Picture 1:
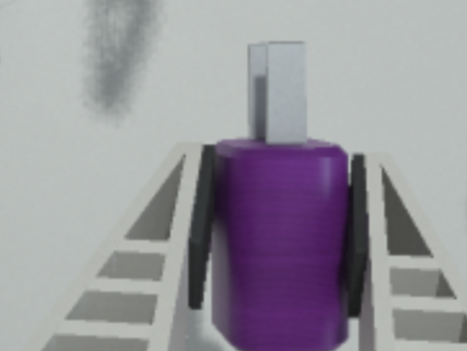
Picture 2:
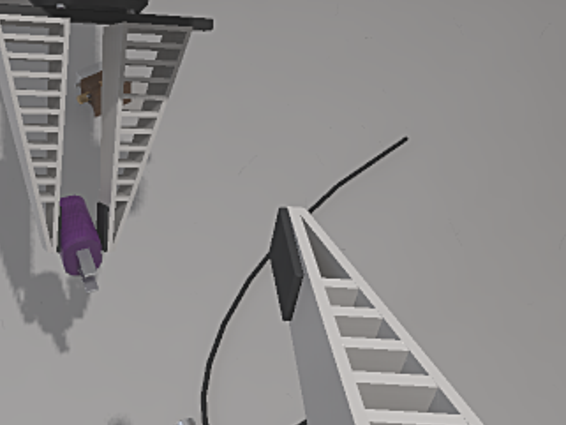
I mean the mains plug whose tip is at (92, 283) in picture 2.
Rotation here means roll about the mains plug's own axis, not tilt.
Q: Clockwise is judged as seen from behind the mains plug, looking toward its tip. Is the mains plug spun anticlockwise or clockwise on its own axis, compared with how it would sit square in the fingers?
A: Clockwise
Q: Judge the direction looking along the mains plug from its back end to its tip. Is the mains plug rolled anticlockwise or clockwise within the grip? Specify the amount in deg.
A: 15° clockwise
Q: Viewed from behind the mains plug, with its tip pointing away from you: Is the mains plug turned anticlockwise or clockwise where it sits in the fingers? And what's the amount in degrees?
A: 15° clockwise
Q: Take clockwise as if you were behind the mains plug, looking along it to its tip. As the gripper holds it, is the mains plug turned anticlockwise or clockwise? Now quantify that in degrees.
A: 15° clockwise
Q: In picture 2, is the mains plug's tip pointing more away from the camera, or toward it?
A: Toward
